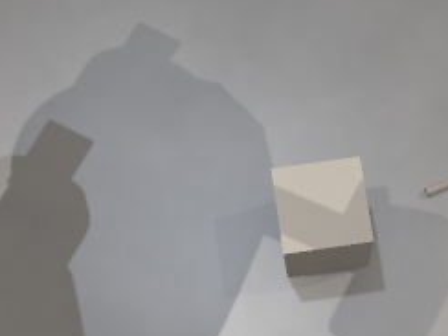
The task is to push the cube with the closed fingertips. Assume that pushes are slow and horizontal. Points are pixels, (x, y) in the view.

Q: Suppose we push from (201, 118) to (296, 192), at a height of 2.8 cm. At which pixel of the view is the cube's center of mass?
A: (321, 219)

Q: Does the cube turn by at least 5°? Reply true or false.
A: false
